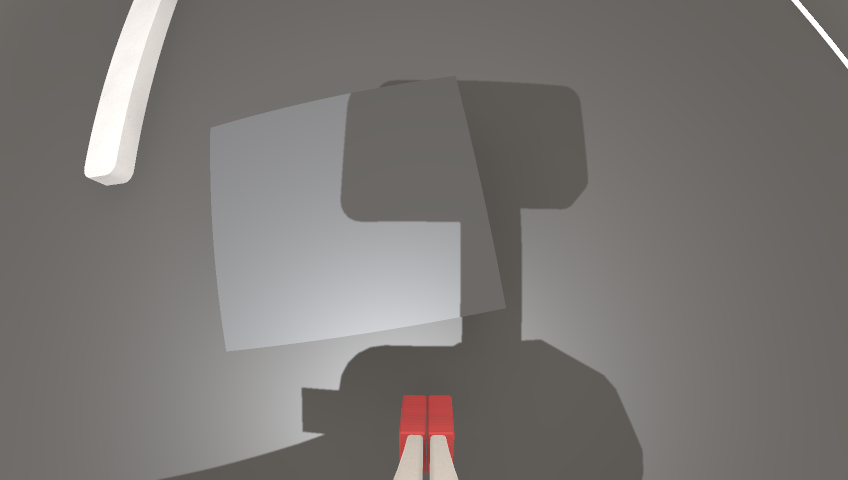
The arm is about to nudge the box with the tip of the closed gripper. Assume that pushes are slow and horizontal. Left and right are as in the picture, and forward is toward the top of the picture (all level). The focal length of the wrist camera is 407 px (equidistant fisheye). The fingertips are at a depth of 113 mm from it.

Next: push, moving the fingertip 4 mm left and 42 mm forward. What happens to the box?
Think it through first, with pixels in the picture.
The push goes from [426, 415] to [412, 273].
In the picture, it goes mostly up.
The center of mass is at [350, 219].
The push's line passes right of the center of mass.
Pushing up, right of the center of mass, turns it counterclockwise.
Answer: It slides, and turns counterclockwise by about 10° (seen from above).
